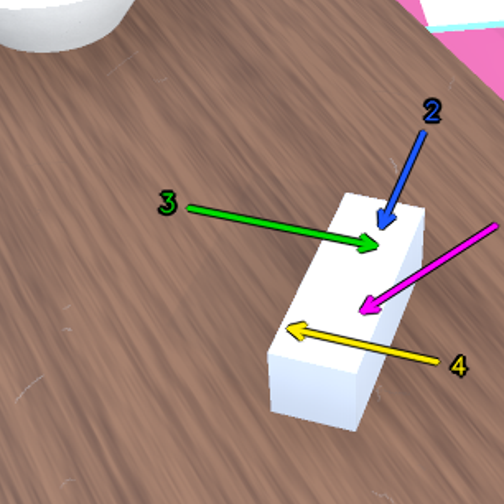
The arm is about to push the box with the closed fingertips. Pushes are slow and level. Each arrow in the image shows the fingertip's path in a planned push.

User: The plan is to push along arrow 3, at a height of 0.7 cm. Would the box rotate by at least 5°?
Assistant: Yes.
